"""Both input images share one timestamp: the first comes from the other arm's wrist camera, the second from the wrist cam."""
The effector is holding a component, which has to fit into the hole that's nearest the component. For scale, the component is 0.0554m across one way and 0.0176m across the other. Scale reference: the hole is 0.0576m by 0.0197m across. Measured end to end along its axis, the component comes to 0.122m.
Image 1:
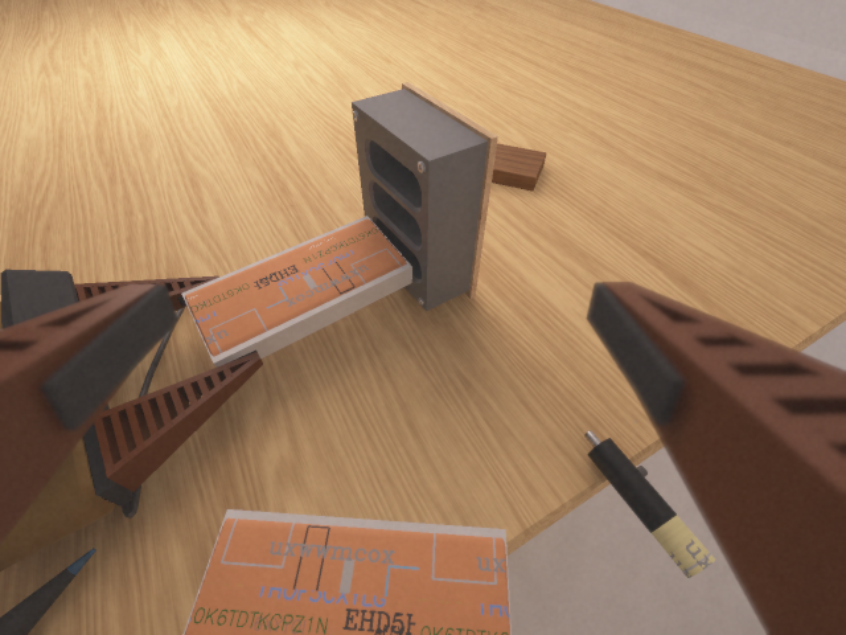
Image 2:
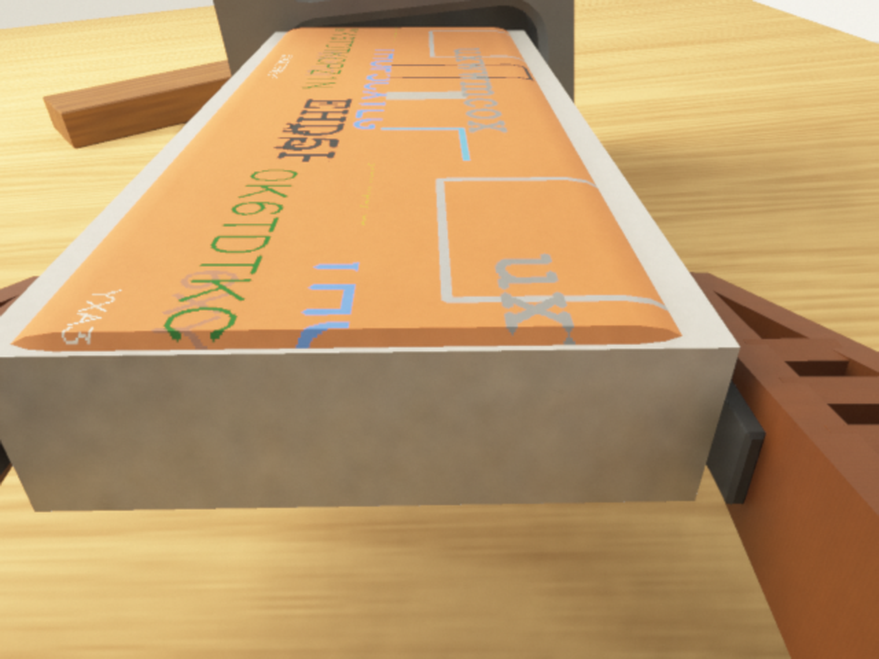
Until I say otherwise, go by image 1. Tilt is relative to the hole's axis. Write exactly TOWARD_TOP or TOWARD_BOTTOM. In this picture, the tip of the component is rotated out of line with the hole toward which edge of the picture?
TOWARD_TOP
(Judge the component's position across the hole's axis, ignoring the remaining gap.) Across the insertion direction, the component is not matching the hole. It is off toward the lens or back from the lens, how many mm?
Back from the lens, 2.5 mm.
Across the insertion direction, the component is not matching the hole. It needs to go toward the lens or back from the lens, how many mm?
Toward the lens, 2.5 mm.
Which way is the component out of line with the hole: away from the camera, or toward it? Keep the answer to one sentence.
It is out of line away from the camera.
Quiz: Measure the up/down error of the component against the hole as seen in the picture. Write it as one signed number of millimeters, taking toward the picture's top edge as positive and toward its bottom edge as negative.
+2.2 mm
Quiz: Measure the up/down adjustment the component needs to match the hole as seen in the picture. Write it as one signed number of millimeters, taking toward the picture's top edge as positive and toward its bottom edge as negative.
-2.2 mm
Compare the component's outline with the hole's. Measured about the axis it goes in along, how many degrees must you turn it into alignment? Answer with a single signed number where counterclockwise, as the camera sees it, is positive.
+6 degrees
